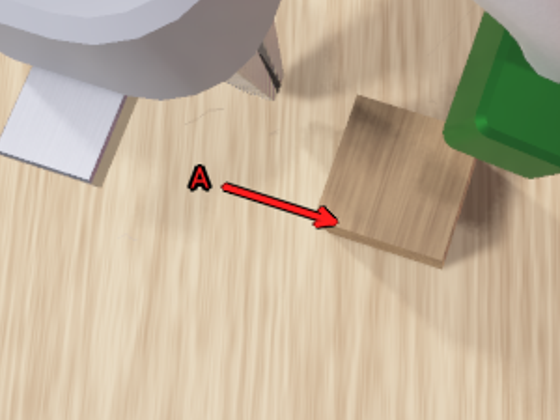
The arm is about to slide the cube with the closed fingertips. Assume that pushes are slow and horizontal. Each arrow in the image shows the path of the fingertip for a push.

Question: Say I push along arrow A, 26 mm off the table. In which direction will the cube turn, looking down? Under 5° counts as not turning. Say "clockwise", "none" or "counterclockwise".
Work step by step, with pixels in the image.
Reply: The push goes from (225, 186) to (333, 221).
In the image, it goes mostly right.
The center of mass is at (401, 185). Projected to the push's height, it's at (400, 181).
The push's line passes below the center of mass.
Pushing right, below the center of mass, turns it counterclockwise.
Answer: counterclockwise
